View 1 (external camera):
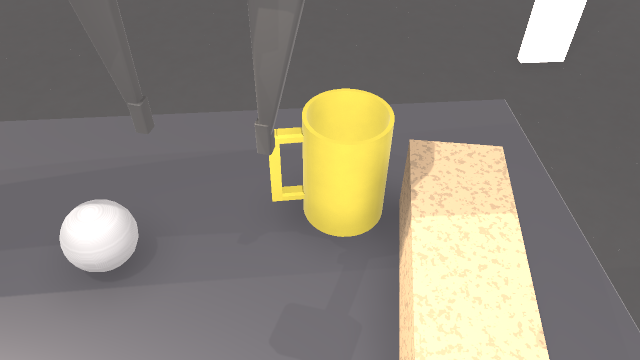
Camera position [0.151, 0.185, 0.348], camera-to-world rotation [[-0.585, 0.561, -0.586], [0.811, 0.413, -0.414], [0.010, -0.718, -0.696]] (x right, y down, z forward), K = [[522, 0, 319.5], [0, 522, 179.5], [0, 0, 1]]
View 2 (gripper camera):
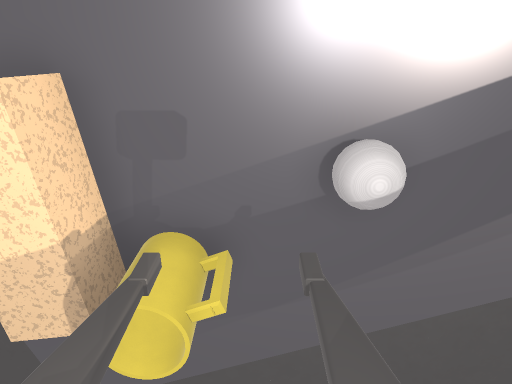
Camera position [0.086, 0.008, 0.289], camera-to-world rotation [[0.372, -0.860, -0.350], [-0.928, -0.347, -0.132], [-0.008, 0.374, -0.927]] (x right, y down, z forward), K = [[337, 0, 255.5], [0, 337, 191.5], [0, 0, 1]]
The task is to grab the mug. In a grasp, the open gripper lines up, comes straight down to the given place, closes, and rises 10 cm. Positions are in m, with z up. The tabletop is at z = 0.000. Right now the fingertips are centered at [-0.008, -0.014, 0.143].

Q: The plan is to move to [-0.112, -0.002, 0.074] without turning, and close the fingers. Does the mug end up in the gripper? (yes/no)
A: yes

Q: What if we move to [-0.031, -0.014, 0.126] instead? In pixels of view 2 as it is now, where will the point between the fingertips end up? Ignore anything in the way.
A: [219, 273]

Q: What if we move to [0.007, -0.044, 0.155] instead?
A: [298, 269]

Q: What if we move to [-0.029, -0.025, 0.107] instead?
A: [239, 259]

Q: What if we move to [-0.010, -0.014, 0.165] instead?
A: [224, 290]

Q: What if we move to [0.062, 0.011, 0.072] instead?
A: [240, 94]

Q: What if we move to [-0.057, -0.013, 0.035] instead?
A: [219, 233]

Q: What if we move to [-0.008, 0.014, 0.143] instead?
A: [177, 242]

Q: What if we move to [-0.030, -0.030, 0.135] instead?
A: [245, 291]
